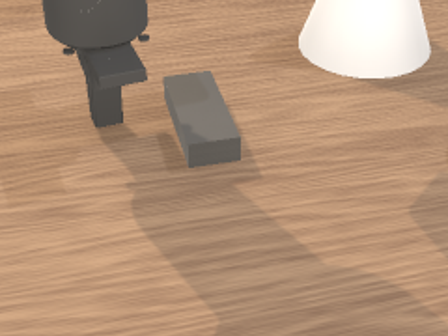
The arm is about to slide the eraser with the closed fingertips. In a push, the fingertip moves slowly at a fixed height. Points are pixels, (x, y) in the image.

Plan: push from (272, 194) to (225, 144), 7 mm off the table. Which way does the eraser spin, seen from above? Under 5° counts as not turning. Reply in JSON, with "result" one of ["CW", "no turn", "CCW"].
{"result": "no turn"}
